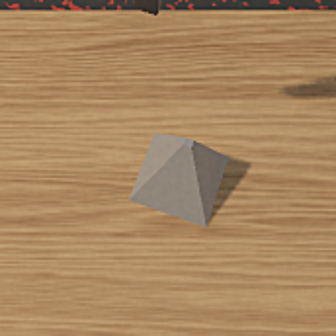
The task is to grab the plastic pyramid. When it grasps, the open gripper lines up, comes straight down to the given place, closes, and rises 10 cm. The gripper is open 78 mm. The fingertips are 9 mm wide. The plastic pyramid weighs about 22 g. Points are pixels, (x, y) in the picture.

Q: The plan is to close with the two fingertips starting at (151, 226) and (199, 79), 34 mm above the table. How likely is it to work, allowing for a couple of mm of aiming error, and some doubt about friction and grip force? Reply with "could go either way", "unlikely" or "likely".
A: likely
